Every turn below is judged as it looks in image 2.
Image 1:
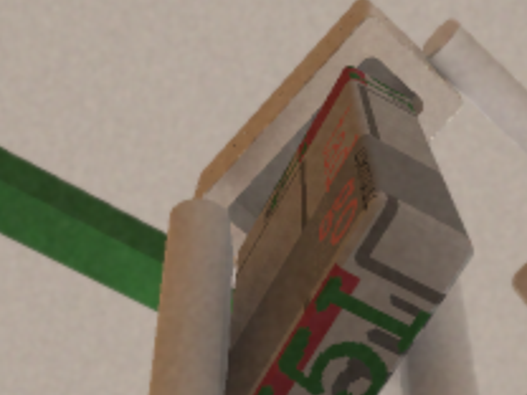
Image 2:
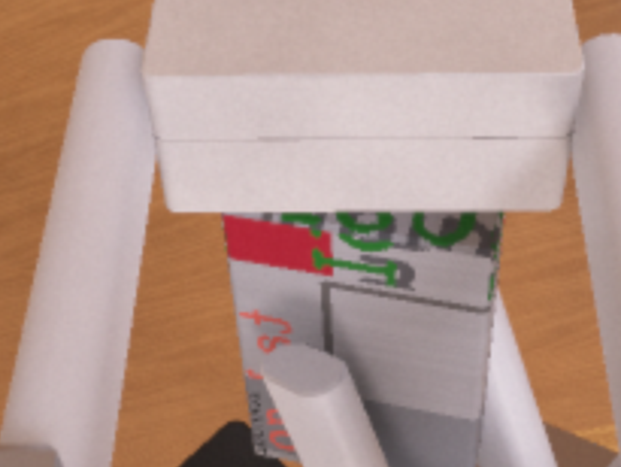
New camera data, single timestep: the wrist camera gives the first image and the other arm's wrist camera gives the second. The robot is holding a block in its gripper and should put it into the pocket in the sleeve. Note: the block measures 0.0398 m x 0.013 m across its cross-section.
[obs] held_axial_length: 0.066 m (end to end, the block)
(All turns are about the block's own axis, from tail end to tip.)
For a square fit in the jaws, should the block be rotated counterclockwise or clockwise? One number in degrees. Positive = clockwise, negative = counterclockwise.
30
